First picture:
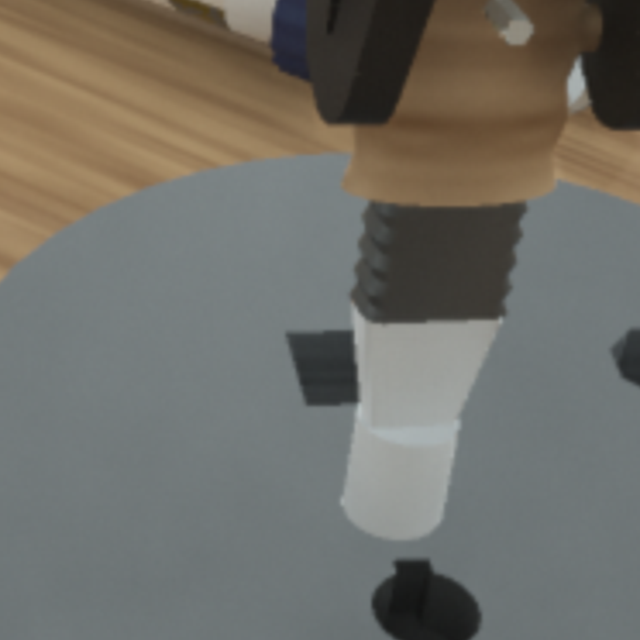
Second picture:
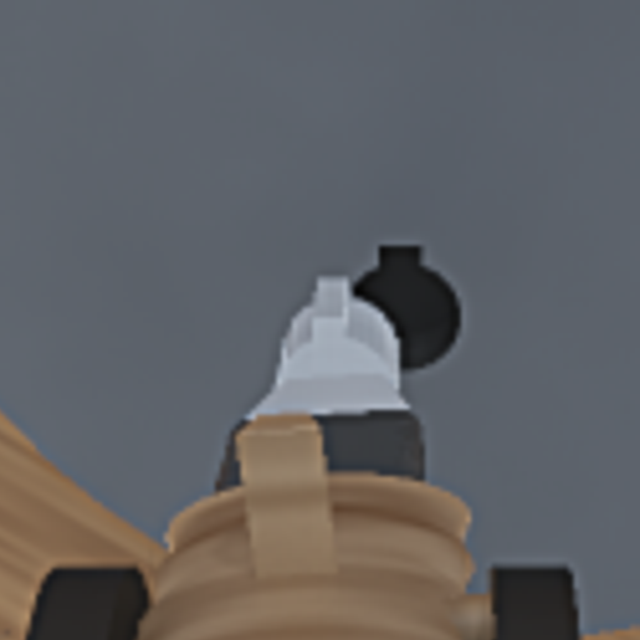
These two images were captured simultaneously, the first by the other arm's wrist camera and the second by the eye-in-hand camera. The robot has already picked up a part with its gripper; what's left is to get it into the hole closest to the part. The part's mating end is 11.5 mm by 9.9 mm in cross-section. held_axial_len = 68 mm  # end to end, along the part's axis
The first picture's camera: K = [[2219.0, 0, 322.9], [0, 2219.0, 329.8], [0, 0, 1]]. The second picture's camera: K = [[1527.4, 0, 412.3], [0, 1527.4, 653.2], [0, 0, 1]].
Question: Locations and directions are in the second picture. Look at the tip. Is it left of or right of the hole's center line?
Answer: Left
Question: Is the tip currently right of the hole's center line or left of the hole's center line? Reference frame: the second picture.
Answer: Left
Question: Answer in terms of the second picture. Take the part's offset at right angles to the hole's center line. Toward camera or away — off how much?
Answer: 2.0 mm toward the camera.
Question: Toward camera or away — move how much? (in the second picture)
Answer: 2.0 mm away from the camera.
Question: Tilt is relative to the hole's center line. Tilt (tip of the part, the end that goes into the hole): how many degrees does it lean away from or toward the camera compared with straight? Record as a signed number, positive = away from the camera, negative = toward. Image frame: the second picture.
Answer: 8°
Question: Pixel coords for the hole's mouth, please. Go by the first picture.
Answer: (426, 610)
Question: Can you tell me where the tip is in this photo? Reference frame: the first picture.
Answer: (391, 511)
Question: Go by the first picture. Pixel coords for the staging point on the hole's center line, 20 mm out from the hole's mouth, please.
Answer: (463, 465)
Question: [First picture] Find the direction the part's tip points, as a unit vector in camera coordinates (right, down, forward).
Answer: [-0.13, 0.85, 0.51]
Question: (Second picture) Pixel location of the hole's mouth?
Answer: (402, 318)
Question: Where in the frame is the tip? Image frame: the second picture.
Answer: (341, 350)
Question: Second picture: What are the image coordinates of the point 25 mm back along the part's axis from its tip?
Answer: (326, 462)
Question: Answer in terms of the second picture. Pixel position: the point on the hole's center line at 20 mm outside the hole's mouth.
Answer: (399, 421)
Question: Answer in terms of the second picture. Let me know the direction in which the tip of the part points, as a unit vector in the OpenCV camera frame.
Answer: [0.00, -0.50, 0.87]
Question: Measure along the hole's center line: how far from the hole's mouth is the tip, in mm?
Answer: 11.7 mm
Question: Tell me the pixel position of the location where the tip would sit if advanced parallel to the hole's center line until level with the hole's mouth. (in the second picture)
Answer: (346, 294)
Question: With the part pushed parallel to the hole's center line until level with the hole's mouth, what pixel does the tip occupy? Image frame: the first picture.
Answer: (372, 594)
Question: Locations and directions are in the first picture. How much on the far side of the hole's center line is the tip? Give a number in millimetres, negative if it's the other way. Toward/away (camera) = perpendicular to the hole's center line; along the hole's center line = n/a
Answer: +0.3
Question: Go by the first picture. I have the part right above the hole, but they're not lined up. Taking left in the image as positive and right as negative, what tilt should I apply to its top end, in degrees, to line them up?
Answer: -3°
